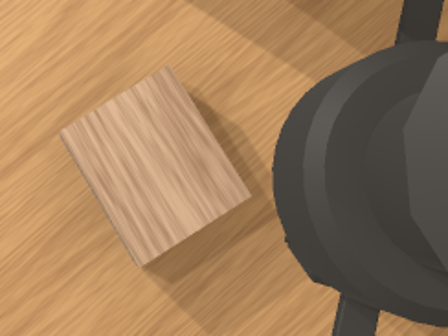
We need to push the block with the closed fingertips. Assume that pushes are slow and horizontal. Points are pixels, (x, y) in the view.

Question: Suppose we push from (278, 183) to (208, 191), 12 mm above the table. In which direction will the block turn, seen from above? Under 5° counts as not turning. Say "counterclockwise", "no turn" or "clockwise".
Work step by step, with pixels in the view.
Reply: In the view, it goes mostly left.
The center of mass is at (151, 165).
The push's line passes below the center of mass.
Pushing left, below the center of mass, turns it clockwise.
Answer: clockwise
